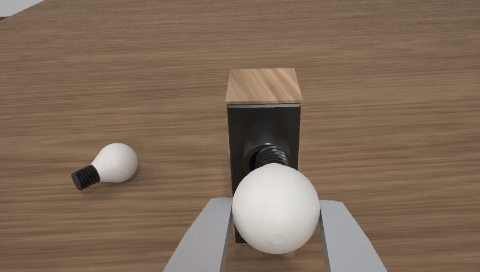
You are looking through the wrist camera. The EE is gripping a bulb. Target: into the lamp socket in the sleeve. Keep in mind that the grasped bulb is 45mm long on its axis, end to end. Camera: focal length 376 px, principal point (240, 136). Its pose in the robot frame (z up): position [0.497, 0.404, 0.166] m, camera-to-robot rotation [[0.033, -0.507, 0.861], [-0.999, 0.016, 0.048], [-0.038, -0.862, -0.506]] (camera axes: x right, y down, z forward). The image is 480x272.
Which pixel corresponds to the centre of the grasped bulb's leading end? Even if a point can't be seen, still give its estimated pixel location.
(272, 160)
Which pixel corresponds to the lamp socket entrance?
(267, 164)
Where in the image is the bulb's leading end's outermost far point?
(273, 174)
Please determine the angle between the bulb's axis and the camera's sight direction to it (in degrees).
31
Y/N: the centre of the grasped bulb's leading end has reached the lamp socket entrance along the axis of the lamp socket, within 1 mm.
Yes
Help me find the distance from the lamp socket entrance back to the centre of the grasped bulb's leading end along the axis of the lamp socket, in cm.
0.1
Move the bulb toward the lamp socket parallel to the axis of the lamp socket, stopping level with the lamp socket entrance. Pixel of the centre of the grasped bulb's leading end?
(272, 159)
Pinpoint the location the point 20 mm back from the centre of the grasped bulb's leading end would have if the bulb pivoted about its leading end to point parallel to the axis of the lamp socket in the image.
(274, 191)
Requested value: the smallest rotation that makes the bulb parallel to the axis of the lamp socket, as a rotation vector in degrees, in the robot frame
[0, -4, 1]
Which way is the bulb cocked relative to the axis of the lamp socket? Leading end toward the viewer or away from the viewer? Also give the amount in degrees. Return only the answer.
4° away
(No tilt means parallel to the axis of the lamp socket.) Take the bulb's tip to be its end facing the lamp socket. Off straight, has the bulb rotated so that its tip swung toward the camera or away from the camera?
Away from the camera
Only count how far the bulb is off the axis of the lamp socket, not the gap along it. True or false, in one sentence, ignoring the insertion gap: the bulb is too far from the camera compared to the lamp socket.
False, it is not too far from the camera.
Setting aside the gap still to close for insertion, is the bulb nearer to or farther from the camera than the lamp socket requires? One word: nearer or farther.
nearer
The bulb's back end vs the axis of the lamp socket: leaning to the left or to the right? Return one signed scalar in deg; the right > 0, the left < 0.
0
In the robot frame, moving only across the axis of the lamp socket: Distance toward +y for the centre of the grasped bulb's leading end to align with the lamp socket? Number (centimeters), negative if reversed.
0.2
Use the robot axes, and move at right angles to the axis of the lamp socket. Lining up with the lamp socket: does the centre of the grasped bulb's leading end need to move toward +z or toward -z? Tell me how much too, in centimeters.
0.2 cm -z
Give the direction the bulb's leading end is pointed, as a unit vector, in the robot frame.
[1.00, -0.01, -0.06]
